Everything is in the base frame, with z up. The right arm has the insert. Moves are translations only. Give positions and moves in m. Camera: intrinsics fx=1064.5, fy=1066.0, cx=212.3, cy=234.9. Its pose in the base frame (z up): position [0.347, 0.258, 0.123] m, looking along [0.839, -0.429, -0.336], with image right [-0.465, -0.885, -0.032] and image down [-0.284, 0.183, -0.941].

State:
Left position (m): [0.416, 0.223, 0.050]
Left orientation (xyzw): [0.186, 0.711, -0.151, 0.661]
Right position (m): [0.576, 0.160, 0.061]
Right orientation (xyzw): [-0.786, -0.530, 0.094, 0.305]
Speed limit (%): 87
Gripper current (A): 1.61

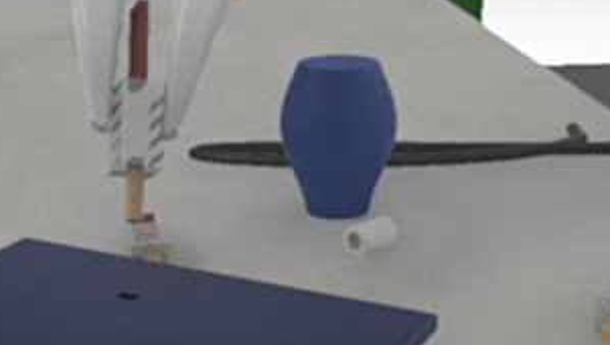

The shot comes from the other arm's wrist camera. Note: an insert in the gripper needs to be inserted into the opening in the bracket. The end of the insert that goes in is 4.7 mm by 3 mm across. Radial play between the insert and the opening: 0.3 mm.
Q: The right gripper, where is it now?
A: [0.576, 0.160, 0.061]
